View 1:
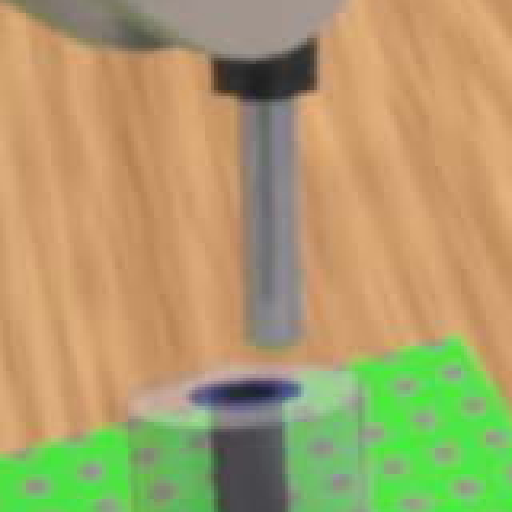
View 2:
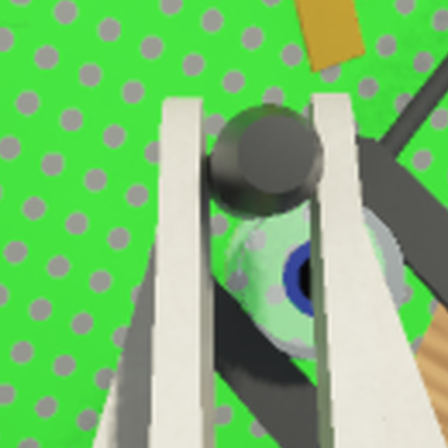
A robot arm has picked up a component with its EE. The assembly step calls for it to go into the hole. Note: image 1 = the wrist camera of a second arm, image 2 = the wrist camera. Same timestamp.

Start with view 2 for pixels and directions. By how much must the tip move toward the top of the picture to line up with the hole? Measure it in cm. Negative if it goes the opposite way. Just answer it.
-0.9

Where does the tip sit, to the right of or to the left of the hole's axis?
Left

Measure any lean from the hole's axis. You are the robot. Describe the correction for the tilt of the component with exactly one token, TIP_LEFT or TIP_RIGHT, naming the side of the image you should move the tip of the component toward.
TIP_RIGHT

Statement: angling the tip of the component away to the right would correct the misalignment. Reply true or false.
true

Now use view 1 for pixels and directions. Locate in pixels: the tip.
(273, 345)

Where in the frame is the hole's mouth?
(245, 393)

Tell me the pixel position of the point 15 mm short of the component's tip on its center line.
(266, 132)

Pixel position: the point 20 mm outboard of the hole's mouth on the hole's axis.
(226, 85)

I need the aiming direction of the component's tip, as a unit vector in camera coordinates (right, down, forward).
[0.00, 0.98, 0.20]

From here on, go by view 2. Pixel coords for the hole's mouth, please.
(322, 278)

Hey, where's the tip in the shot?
(239, 182)

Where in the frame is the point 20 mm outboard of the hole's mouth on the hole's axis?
(338, 285)

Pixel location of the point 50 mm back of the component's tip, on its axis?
(274, 155)

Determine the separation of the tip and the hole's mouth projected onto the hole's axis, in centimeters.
0.0 cm

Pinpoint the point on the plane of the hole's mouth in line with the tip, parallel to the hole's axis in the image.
(239, 182)

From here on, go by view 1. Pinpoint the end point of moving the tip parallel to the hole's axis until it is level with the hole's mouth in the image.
(273, 347)
